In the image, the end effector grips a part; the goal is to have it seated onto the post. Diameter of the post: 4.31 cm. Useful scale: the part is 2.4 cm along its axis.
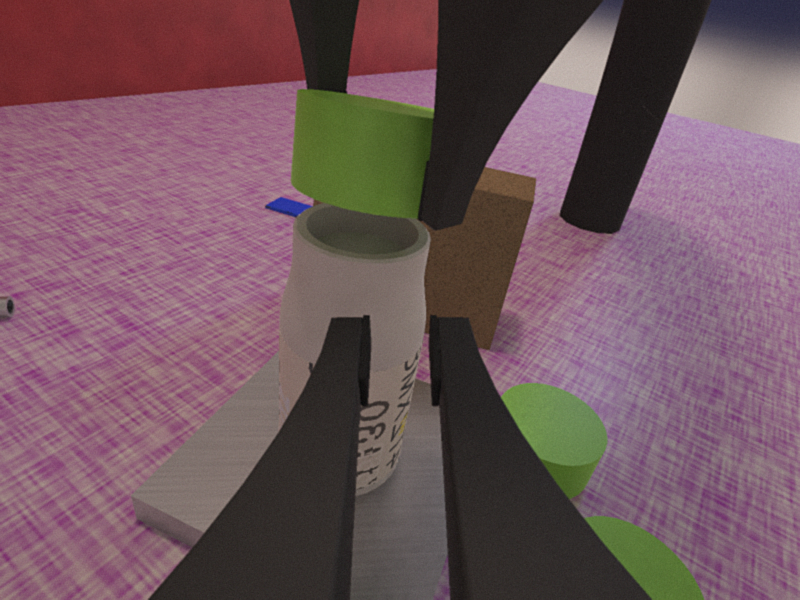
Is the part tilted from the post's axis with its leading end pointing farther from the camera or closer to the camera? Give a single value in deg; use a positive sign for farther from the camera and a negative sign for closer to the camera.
-8.5
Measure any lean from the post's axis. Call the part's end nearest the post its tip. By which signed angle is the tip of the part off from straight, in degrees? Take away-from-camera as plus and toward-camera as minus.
-8.5°
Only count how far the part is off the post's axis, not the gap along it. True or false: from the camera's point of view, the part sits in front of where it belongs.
True
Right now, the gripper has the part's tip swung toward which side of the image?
Left
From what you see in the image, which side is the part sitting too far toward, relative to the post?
The right
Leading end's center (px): (377, 192)
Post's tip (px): (363, 227)
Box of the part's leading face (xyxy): [291, 172, 460, 218]
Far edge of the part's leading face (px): (377, 176)
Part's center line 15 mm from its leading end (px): (384, 139)
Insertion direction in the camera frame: [-0.14, 0.83, 0.54]
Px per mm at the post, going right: 3.2
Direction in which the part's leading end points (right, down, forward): [-0.16, 0.90, 0.41]
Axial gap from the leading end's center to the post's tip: 14 mm
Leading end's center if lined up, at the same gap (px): (367, 186)
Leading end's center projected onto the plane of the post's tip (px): (372, 234)
